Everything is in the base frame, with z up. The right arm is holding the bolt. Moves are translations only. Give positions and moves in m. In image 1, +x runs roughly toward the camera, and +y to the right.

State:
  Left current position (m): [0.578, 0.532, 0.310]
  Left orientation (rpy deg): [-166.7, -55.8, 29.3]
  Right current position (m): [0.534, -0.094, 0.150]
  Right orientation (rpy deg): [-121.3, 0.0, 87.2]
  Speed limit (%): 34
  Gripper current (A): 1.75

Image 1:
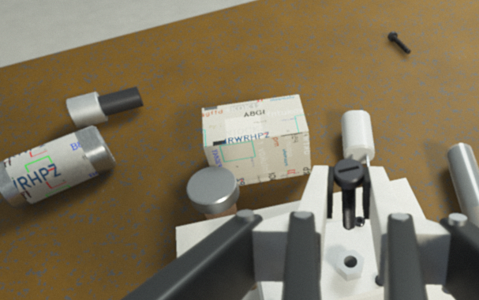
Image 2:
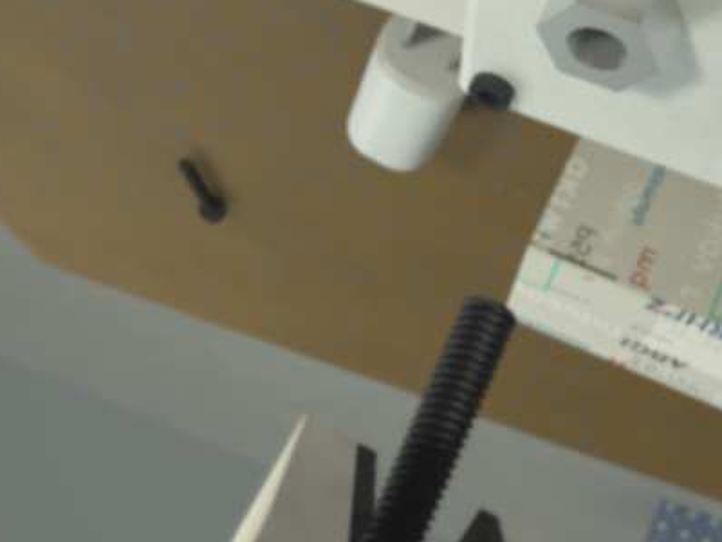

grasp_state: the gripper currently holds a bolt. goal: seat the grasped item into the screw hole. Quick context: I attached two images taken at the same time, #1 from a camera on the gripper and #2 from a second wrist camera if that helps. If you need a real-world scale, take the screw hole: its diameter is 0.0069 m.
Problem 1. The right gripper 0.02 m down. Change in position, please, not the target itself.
[0.000, 0.000, -0.020]

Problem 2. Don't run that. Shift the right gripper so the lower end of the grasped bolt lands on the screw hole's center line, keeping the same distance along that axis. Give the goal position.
[0.534, -0.092, 0.150]
